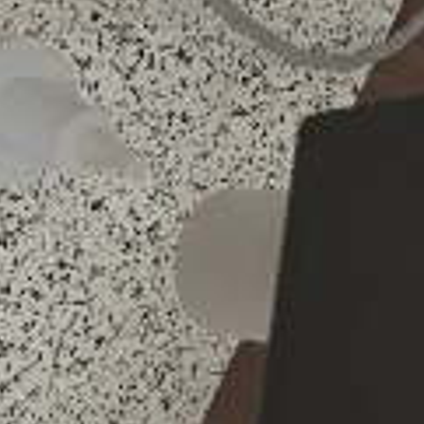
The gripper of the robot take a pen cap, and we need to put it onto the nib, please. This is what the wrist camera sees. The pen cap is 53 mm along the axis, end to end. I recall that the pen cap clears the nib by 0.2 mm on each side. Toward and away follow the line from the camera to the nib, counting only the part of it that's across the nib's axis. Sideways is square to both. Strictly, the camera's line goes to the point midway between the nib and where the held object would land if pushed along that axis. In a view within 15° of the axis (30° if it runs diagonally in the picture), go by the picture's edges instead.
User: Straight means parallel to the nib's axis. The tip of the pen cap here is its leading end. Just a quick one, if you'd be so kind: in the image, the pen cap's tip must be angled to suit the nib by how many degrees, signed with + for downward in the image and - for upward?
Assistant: -12°
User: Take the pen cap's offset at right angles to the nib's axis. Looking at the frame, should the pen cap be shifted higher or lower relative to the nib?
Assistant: Higher
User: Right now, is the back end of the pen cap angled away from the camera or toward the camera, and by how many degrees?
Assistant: Toward the camera, 8 degrees
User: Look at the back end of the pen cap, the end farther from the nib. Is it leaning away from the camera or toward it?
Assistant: Toward it
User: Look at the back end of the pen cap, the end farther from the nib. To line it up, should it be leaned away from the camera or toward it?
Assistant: Away
